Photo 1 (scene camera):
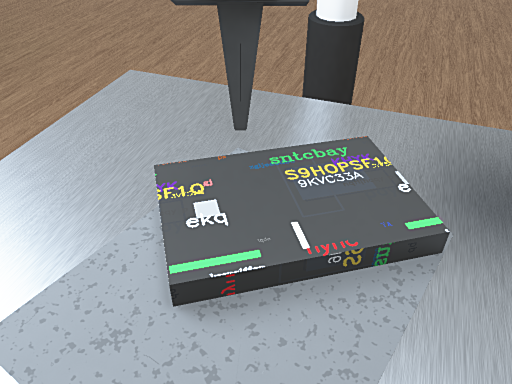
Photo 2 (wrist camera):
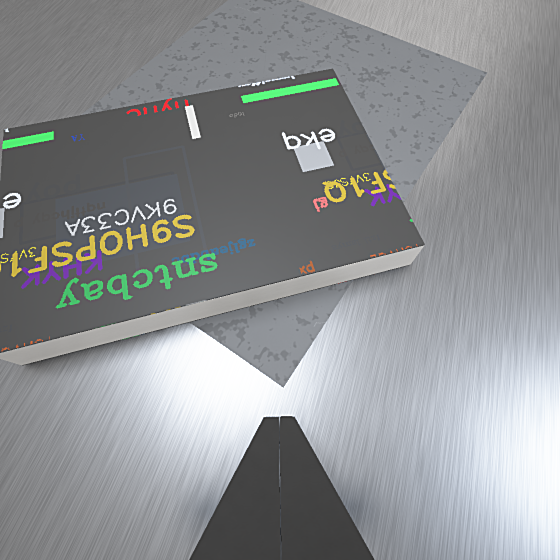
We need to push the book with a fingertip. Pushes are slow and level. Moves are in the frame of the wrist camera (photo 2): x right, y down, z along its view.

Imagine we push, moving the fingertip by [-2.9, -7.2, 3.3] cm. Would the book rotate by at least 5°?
No

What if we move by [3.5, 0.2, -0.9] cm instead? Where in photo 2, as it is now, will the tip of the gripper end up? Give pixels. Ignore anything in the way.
[369, 435]

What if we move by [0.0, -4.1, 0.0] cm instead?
[279, 321]
